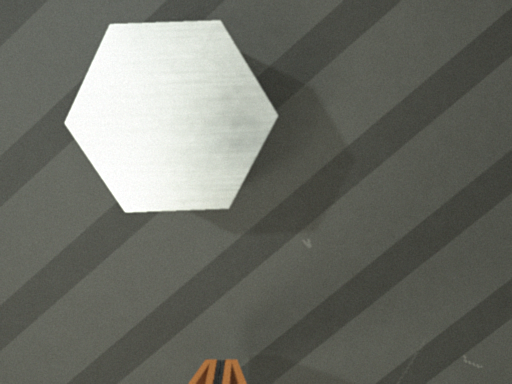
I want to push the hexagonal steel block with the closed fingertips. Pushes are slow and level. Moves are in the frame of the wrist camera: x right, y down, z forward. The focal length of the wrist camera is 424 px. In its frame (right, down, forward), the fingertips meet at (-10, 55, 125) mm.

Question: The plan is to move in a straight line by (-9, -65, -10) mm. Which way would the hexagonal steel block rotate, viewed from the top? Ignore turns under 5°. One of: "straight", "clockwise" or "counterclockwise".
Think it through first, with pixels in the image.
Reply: The push goes from (221, 378) to (186, 152).
In the image, it goes mostly up.
The center of mass is at (181, 120).
The push's line passes through the center of mass.
Pushing up, through the center of mass, slides it with almost no turn.
Answer: straight
